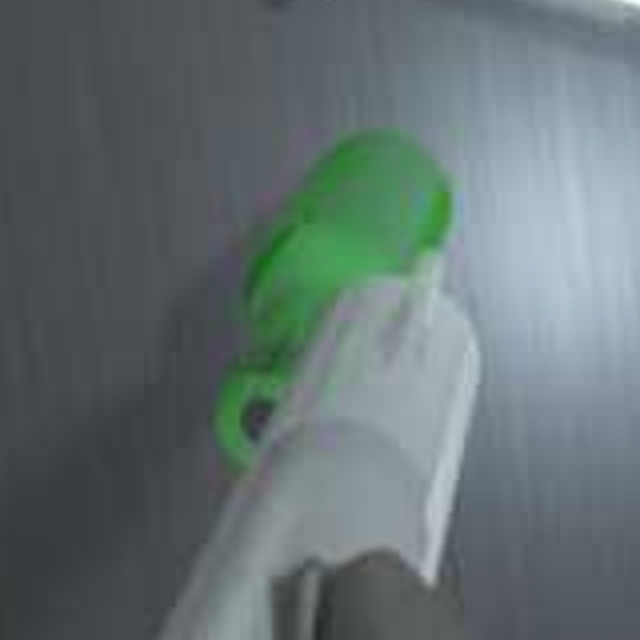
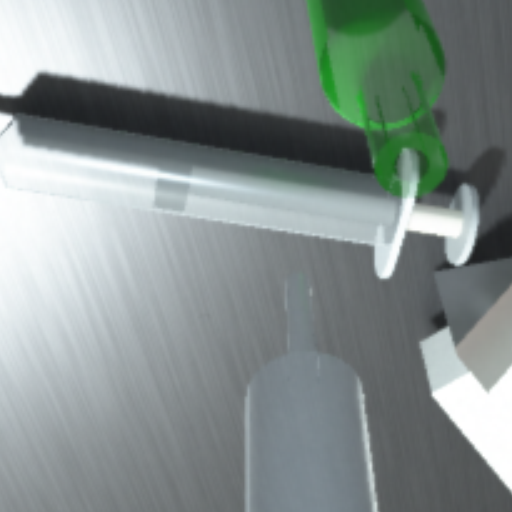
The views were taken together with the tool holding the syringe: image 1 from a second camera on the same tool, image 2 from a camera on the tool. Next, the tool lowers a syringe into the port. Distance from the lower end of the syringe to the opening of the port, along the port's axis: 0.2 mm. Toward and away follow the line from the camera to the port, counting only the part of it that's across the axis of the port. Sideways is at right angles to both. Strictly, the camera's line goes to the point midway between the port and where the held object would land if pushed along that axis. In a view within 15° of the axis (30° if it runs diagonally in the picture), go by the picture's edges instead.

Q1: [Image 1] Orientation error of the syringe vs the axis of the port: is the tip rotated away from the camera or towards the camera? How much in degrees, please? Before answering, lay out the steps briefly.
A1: Tip at (428, 265)
50 mm back along its center line: (347, 494)
If it were straight, that would be at (333, 509)
The difference has a component of 19.5 px towards the camera
At about 13.24 px/mm, that's 19.5 / 13.24 = 1.5 mm
Its tail end leans asin(1.5 / 50) = 2° that way, so its tip points away from the camera
Answer: 2° away
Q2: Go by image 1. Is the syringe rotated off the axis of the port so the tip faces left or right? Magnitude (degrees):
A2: 0°
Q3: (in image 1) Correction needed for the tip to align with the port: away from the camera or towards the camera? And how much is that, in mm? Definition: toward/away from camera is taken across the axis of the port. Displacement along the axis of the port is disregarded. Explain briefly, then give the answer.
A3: Image 1: tip at (428, 265), port at (264, 422)
Image 2: tip at (297, 281), port at (411, 165)
Let g be the gap along the axis, d the offset away from image 1's camera, and s the offset to the right in image 1
s ≈ 8.3 mm
In image 1 it looks -20.5 mm out along the axis: 0.46 g + 0.88 d - 0.04 s = -20.5
In image 2 it looks 11.3 mm out along the axis: 0.5 g - 0.68 d - 0.54 s = 11.3
Solving: g = 0.2 mm, d = -23.0 mm
Answer: 23.0 mm away
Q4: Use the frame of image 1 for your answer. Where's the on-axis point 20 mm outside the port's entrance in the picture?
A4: (214, 518)
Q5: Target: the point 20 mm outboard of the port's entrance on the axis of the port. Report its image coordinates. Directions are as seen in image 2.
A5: (434, 243)
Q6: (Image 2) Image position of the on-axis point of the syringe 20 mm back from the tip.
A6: (303, 371)
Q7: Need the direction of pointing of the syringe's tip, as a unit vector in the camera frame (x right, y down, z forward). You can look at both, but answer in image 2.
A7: [-0.14, -0.57, 0.81]
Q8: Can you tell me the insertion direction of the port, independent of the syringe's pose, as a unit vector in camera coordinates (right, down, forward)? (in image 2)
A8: [-0.16, -0.55, 0.82]
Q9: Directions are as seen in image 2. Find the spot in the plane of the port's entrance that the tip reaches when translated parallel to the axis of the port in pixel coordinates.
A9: (297, 280)
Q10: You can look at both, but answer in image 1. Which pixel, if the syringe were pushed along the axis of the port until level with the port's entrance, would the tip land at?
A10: (428, 265)
